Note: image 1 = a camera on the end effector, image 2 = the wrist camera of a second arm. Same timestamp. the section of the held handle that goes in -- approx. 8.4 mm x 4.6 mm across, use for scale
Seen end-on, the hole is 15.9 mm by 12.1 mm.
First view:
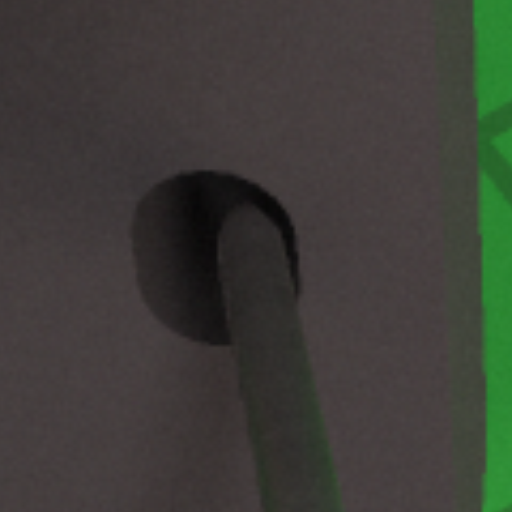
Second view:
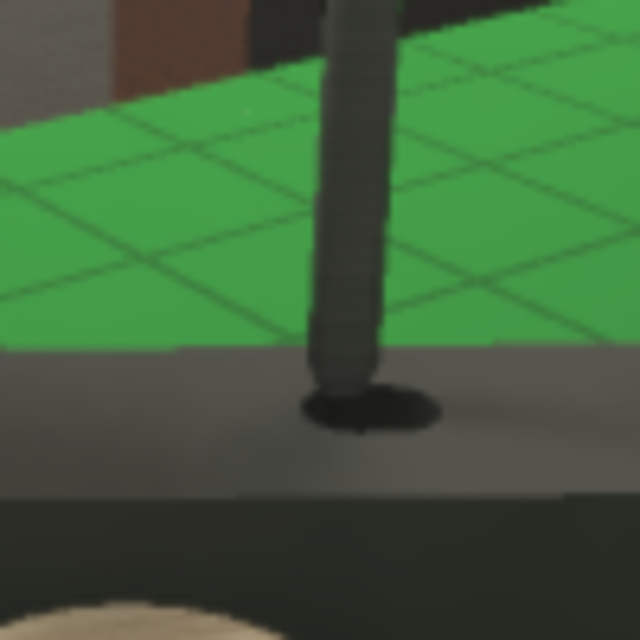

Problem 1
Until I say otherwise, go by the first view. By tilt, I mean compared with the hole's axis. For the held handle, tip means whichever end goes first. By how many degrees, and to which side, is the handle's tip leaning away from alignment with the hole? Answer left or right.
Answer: 15 degrees, left
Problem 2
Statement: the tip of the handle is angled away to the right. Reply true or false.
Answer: false
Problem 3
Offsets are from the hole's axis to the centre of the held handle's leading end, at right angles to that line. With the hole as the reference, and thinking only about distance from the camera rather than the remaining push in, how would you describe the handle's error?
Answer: Closer to the camera than the target
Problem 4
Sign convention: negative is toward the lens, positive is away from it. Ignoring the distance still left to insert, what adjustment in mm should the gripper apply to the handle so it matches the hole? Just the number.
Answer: 3.6
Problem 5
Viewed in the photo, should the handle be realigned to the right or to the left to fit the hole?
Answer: Left
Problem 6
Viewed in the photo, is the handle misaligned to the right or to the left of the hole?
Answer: Right
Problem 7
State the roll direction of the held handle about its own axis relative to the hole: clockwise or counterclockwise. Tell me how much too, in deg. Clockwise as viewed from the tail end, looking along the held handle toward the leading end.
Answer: 0 degrees
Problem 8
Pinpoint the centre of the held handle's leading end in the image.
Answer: (245, 231)
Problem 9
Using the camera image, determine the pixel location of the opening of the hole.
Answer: (216, 261)
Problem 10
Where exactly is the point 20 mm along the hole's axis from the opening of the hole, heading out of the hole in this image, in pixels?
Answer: (169, 439)
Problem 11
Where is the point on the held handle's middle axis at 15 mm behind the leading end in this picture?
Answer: (272, 363)
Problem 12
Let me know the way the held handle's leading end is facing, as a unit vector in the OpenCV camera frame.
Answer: [-0.25, -0.57, 0.78]
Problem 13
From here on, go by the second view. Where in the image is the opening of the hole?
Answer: (370, 408)
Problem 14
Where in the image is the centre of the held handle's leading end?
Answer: (341, 394)
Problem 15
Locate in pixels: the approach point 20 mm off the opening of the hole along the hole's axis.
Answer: (381, 244)
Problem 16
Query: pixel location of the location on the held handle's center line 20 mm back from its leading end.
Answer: (351, 220)
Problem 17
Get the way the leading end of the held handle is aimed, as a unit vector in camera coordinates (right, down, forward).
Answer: [-0.03, 0.98, 0.21]
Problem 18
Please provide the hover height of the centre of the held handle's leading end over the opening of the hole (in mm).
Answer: 0.5 mm
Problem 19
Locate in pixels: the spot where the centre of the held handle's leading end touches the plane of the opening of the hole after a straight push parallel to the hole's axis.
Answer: (340, 399)
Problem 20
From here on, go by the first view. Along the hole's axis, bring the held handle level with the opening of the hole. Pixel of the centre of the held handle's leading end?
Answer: (246, 227)
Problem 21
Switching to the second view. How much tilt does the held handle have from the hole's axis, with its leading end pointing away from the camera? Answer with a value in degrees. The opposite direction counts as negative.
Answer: -15
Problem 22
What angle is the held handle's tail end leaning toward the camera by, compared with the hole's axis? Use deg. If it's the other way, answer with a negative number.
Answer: -15
